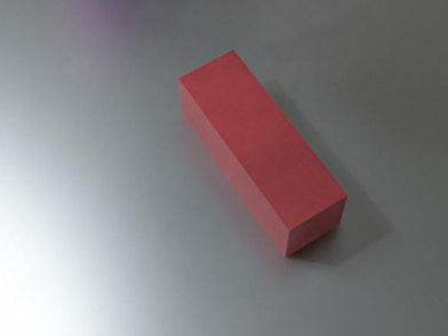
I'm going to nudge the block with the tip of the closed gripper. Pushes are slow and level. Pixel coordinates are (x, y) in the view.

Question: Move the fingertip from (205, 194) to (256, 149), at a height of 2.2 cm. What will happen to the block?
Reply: It slides along with almost no turn.
